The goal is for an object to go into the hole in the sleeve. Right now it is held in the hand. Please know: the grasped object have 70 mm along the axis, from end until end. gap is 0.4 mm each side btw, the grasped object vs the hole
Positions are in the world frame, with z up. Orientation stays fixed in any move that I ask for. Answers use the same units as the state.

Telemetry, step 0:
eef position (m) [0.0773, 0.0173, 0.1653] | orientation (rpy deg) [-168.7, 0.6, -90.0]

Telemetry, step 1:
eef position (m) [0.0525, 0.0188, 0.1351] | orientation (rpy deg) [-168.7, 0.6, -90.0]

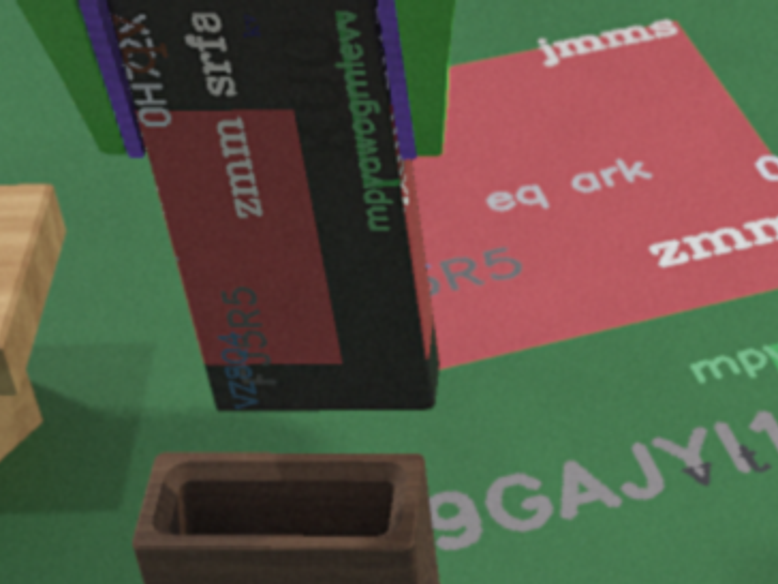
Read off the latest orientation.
[-168.7, 0.6, -90.0]
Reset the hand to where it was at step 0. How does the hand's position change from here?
[0.0248, -0.0015, 0.0302]
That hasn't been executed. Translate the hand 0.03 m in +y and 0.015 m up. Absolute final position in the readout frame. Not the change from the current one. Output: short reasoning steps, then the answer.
Now at [0.0525, 0.0188, 0.1351]
Move by [0.0000, 0.0300, 0.0150]
x: 0.0525 + 0.0000 = 0.0525
y: 0.0188 + 0.0300 = 0.0488
z: 0.1351 + 0.0150 = 0.1501
Answer: [0.0525, 0.0488, 0.1501]
